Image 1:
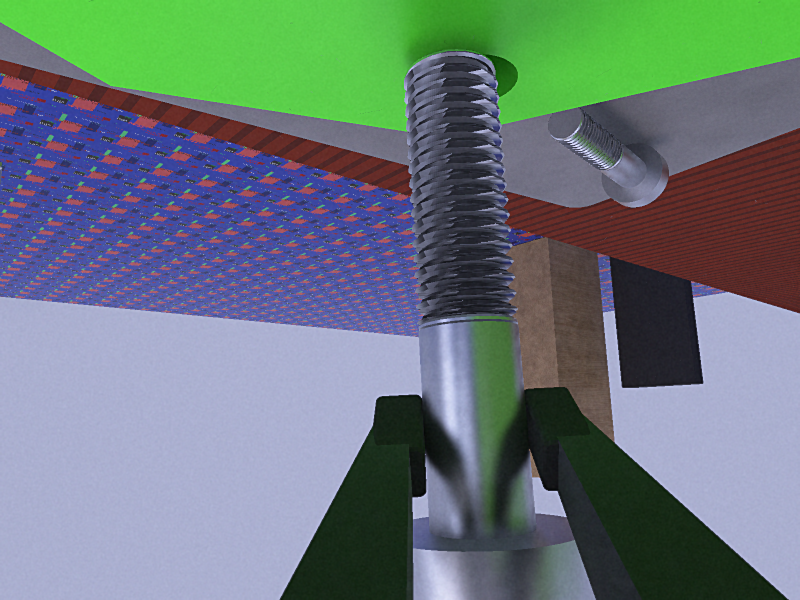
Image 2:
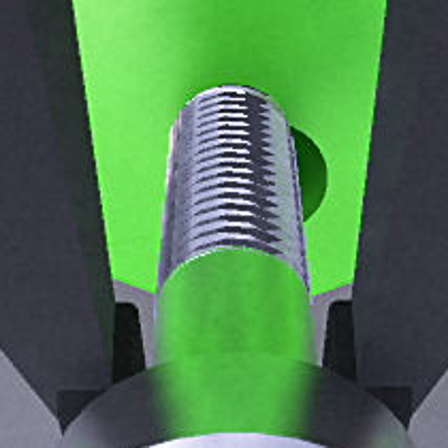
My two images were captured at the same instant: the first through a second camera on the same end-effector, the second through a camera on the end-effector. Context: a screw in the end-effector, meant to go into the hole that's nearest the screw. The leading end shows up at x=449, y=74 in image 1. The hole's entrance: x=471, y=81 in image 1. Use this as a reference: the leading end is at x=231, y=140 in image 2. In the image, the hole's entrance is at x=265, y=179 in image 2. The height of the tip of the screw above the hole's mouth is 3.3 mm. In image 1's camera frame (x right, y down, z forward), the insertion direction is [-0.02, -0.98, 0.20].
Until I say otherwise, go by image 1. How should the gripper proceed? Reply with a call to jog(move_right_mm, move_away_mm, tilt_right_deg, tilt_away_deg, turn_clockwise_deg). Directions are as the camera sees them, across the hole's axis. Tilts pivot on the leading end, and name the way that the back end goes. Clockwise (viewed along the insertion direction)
jog(4.8, 8.9, -1, 0, 0)
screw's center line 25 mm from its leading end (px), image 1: x=457, y=185
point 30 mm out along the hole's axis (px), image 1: x=478, y=206
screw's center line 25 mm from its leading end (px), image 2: x=232, y=210
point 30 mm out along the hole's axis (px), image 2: x=265, y=267
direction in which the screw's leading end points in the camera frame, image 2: [-0.01, -0.51, 0.86]
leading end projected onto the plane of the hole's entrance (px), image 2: x=231, y=132
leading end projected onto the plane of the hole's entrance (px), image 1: x=449, y=60
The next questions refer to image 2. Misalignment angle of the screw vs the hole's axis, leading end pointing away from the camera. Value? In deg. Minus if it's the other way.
0
